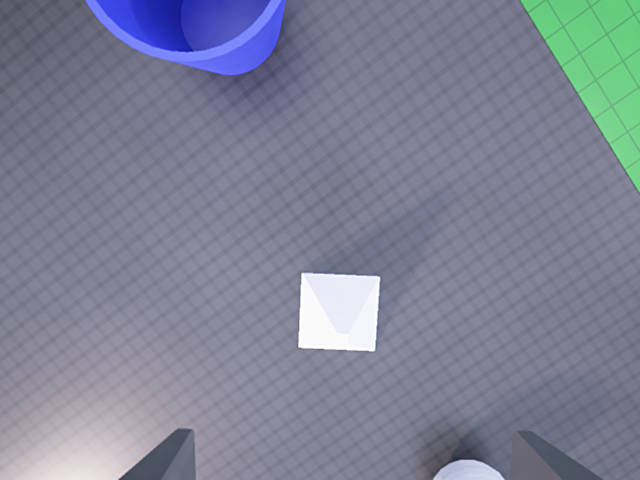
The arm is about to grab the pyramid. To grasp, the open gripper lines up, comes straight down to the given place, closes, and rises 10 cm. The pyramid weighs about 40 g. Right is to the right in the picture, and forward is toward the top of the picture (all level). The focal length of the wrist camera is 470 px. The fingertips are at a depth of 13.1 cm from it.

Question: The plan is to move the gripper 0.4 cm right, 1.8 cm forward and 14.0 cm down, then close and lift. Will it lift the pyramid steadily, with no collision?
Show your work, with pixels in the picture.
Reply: Open fingertips: (264, 277) and (420, 278)
Their height above the table: 3.2 cm
Way in: clear.
Between the pads: nothing. They close 1.1 cm to the side of it.
Answer: No

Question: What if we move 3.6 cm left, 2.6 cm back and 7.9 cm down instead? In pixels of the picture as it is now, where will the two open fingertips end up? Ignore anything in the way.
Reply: (163, 402) and (357, 403)

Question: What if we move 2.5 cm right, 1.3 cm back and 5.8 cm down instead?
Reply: (296, 398) and (514, 400)
